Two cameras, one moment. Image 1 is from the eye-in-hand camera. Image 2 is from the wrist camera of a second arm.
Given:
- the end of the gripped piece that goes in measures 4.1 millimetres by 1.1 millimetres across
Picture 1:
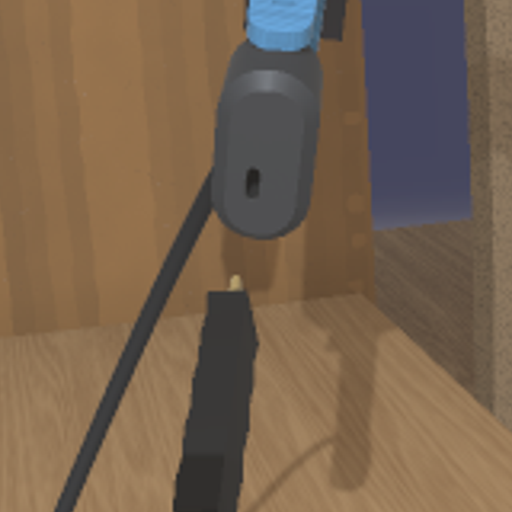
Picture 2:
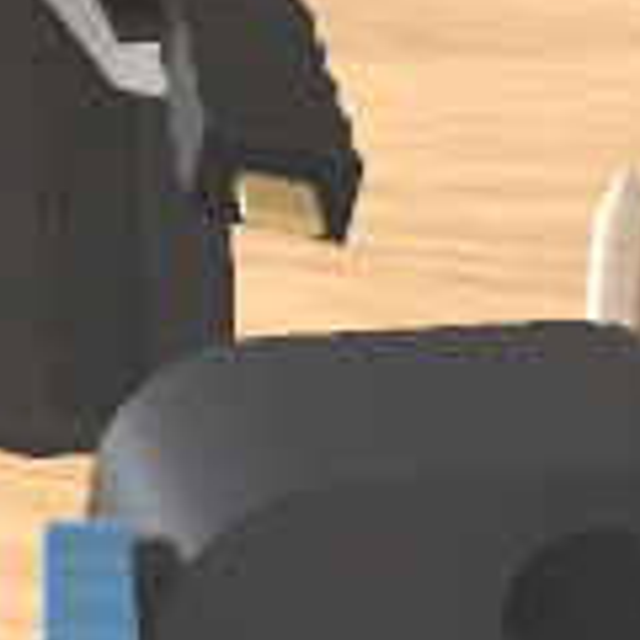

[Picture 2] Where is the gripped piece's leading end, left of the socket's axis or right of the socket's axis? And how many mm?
Left, 1.6 mm
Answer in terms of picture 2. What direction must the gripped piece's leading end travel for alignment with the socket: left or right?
Right
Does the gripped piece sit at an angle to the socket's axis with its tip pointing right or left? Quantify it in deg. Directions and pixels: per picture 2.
Left, 8°
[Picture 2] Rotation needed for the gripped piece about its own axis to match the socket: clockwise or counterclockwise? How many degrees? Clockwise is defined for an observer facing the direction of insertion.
Clockwise, 12°
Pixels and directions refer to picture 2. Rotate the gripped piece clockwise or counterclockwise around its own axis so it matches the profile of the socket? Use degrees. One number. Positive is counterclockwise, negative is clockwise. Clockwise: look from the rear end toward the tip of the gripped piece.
-12
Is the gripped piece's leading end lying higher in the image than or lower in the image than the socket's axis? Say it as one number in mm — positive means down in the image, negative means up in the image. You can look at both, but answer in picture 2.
0.6
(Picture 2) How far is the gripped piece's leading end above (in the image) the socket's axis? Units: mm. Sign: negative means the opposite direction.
-0.6
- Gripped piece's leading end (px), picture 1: (238, 287)
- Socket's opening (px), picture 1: (252, 184)
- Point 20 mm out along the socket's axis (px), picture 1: (238, 263)
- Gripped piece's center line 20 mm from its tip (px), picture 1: (219, 416)
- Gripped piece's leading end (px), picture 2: (283, 222)
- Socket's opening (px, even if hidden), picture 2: (469, 435)
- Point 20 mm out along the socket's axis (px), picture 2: (352, 265)
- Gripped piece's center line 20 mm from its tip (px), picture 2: (252, 100)
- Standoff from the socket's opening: 27.7 mm
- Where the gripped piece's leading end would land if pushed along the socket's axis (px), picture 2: (431, 450)
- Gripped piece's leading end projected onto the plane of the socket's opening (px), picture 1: (257, 174)
